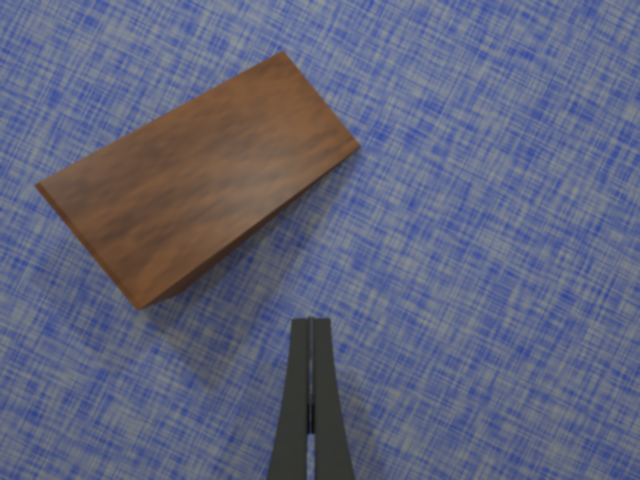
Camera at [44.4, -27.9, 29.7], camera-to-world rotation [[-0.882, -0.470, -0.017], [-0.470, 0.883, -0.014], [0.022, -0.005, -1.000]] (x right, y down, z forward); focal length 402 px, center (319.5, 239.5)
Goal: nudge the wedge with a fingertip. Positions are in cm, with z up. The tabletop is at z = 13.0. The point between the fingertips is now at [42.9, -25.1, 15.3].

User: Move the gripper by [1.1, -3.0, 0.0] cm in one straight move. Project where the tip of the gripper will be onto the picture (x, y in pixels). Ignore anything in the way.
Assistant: [323, 244]

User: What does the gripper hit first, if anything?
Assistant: Nothing

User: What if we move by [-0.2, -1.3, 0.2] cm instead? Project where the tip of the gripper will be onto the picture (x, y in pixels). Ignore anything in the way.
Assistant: [332, 304]

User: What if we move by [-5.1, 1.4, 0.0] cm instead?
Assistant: [417, 431]

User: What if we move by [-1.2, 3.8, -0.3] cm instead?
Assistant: [290, 437]

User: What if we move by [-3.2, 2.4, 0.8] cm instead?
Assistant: [359, 443]

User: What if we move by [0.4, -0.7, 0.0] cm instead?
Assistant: [310, 309]

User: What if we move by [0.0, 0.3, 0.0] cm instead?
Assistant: [307, 339]

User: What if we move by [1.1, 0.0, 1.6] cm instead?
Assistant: [281, 327]
